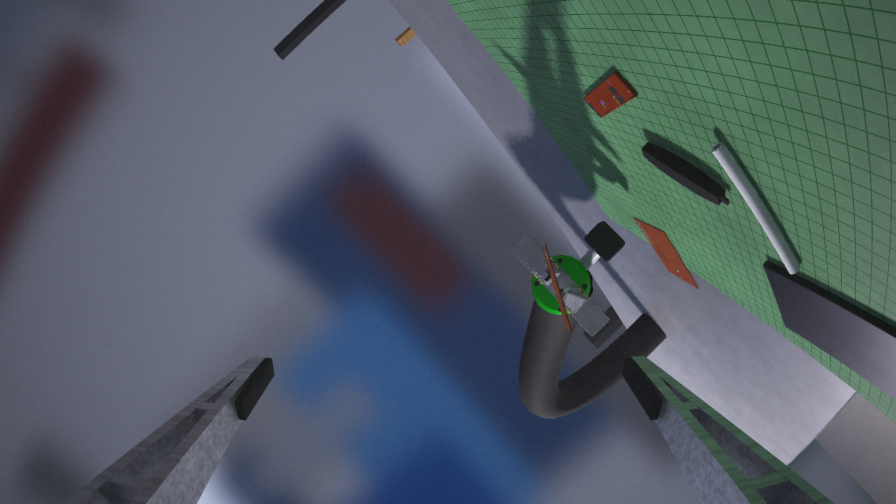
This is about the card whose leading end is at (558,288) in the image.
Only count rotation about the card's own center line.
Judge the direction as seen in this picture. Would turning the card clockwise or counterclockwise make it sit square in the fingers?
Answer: counterclockwise
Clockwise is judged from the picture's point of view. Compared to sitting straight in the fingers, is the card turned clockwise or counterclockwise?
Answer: clockwise
